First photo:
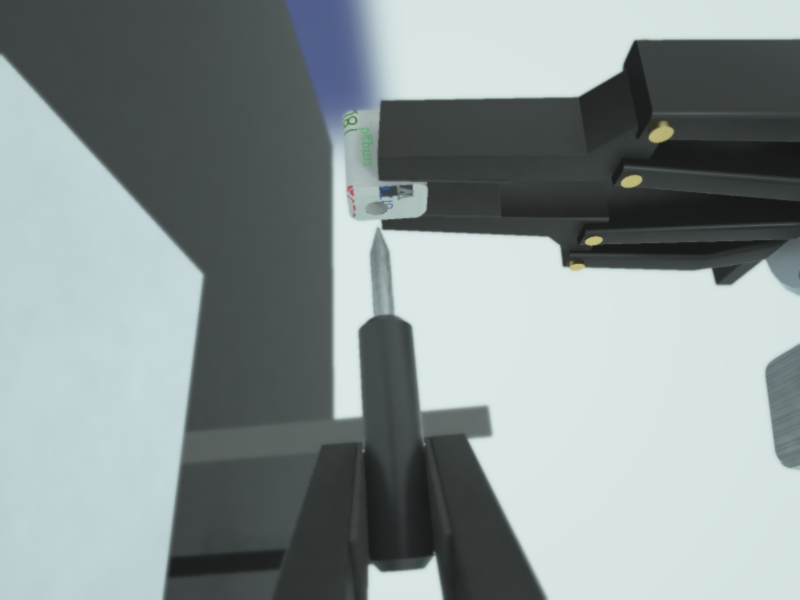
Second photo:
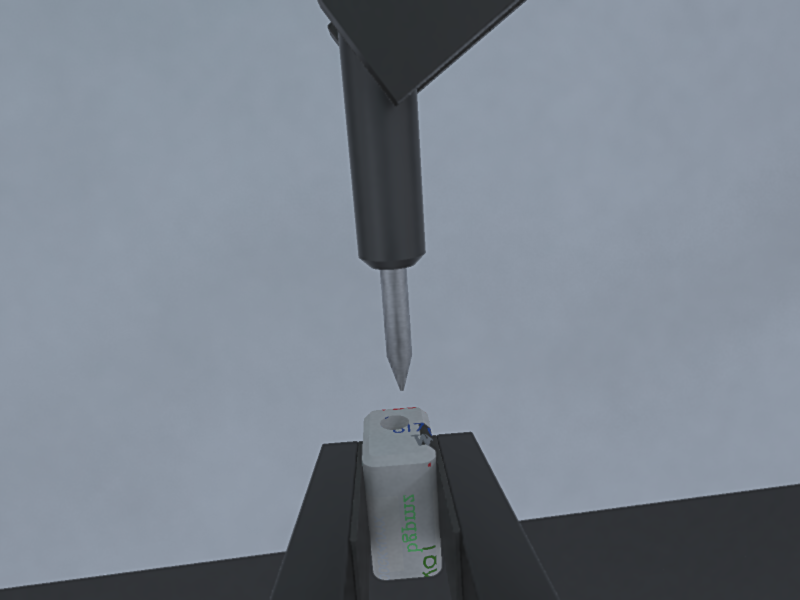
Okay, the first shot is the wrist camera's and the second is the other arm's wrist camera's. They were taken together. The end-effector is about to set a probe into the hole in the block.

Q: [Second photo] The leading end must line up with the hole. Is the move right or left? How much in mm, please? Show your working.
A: Leading end at (401, 390), hole at (394, 422)
Gap along the axis ≈ 6.9 mm
Pushed straight in, it lands at (404, 421)
Its miss has a component of 9.6 px right
Scale that way ≈ 4.96 px/mm
Offset = 9.6 / 4.96 = 1.9 mm
Answer: Left, 1.9 mm
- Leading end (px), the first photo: (377, 227)
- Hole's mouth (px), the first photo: (376, 208)
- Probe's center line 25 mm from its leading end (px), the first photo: (384, 320)
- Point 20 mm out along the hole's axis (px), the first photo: (381, 277)
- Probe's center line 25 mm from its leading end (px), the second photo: (393, 266)
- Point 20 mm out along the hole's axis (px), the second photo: (387, 328)
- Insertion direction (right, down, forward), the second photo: [0.07, 0.96, 0.29]
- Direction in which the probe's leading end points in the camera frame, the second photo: [0.07, 0.96, 0.29]
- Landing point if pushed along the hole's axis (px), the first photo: (376, 204)
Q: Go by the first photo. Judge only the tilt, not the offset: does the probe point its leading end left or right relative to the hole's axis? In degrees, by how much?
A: 0°
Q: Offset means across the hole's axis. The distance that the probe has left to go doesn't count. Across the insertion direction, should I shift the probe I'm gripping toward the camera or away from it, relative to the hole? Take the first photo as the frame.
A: I should shift it away from the camera.
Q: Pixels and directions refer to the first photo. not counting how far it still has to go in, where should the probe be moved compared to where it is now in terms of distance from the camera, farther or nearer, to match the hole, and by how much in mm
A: farther, 1.9 mm
